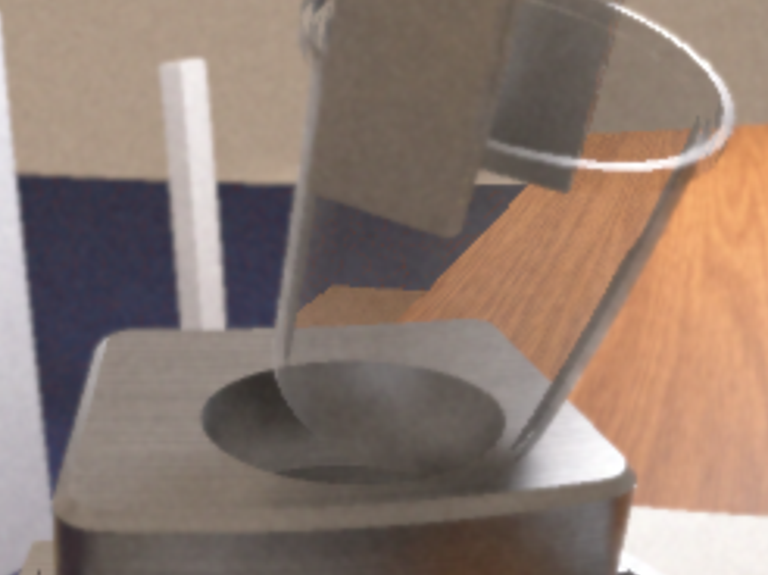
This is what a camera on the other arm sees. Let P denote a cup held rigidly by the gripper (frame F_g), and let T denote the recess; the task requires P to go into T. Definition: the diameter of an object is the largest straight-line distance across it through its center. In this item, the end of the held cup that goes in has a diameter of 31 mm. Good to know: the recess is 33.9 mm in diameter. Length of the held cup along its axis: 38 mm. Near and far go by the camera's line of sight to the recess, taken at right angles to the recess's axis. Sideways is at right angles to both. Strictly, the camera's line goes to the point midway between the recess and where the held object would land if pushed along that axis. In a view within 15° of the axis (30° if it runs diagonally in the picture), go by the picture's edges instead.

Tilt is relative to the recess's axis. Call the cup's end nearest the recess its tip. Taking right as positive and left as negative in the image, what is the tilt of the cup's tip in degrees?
-12°

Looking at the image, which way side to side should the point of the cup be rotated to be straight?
Right

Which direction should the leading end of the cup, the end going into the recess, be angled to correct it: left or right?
right

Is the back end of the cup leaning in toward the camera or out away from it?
toward

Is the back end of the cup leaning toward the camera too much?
Yes

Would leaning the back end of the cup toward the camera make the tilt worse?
Yes

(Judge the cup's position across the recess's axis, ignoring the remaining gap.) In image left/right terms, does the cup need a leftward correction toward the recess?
Yes

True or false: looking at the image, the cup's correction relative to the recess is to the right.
False

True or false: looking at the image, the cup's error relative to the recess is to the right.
True

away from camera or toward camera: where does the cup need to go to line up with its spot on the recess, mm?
away from camera, 2.8 mm

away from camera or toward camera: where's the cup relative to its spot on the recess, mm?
toward camera, 2.8 mm
